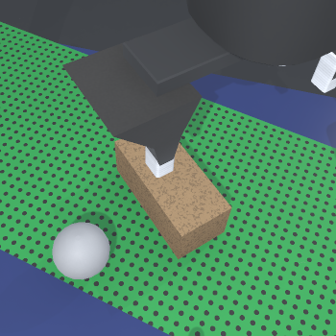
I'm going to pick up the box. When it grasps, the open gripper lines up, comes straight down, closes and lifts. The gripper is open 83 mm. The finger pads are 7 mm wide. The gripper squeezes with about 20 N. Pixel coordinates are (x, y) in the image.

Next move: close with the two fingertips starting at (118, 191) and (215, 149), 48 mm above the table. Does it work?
No
